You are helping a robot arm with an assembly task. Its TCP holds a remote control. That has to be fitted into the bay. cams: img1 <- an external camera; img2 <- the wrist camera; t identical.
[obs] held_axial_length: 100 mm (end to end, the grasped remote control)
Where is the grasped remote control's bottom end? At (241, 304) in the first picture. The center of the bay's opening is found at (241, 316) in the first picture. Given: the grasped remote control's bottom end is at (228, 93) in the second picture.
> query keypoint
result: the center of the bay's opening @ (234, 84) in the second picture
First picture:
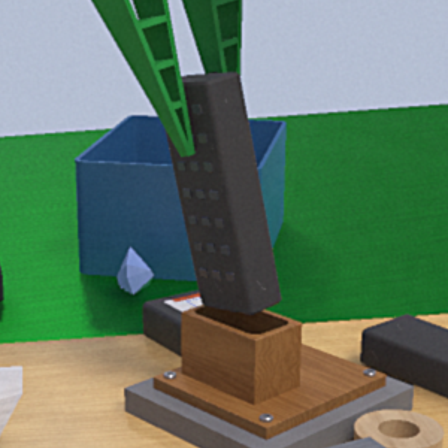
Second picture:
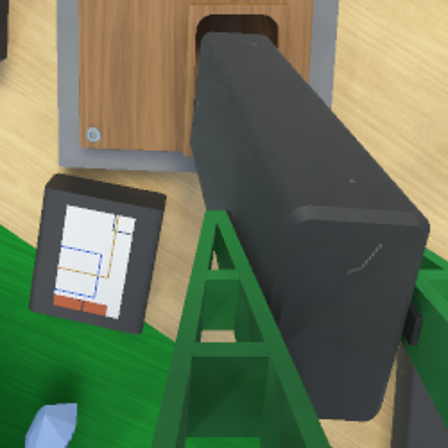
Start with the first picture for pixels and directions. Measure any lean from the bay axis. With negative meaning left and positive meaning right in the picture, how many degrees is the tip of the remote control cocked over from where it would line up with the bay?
11°
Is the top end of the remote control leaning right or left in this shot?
Left.
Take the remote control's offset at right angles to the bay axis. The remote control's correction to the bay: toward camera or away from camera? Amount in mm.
Toward camera, 3 mm.
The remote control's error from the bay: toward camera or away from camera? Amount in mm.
Away from camera, 3 mm.
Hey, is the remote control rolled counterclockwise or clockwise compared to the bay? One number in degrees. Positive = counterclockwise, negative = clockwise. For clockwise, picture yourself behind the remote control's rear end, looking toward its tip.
-4
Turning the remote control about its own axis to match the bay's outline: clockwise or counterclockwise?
counterclockwise
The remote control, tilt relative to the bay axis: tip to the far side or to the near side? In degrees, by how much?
2° to the near side
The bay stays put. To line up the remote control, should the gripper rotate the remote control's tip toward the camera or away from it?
Rotate the tip 2° away from the camera.
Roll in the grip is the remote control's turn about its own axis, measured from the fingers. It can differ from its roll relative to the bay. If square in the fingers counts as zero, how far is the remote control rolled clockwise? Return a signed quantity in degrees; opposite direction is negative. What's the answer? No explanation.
3
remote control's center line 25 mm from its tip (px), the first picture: (230, 250)
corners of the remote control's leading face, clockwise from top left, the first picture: (203, 305), (231, 293), (280, 302), (252, 315)
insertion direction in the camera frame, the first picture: [-0.01, 0.93, 0.37]
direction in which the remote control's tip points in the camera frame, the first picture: [0.18, 0.93, 0.33]
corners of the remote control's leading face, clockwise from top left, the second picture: (205, 34), (265, 38), (248, 147), (193, 144)
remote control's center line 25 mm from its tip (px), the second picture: (243, 125)
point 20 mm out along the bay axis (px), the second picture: (239, 95)
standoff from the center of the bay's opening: 5 mm
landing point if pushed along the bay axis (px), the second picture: (227, 90)
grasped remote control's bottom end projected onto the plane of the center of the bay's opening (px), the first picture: (241, 314)
